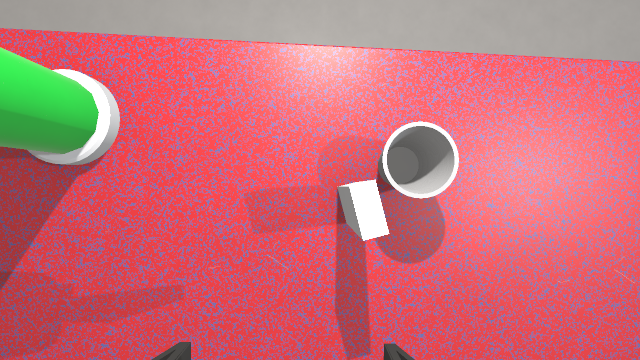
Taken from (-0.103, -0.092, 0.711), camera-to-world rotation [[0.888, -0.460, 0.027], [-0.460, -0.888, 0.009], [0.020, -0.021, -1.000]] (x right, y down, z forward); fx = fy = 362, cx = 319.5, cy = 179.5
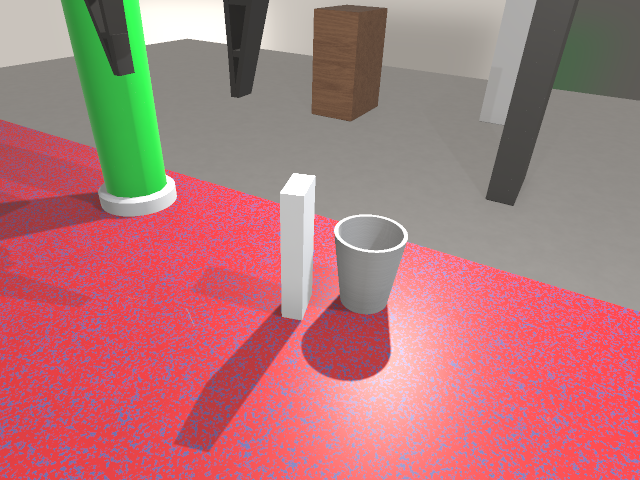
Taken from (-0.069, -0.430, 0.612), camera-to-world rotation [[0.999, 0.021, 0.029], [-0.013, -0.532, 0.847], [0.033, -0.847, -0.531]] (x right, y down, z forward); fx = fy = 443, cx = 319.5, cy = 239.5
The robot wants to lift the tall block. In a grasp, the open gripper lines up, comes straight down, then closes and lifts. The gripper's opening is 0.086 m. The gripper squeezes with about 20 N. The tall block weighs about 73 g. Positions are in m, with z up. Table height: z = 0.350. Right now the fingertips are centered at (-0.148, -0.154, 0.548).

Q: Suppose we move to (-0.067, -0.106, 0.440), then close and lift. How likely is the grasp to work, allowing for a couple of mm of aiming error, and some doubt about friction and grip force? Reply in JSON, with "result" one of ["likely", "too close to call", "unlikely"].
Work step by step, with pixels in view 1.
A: Open fingertips: (307, 181) and (421, 182)
Their height above the table: 0.090 m
Way in: clear.
The fingers overlap it by 0.029 m from their tips.
Width at the pads: 0.019 m
Once gripped, the pads press on it about 5° from head-on.
Weight: about 73 g
Center of mass: (358, 205), 0.018 m horizontally from the middle of where it's gripped
The pads can hold that.
Answer: {"result": "likely"}

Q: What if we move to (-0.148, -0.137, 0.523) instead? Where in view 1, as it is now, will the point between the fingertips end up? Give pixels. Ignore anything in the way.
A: (276, 305)

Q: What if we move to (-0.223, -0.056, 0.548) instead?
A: (35, 240)
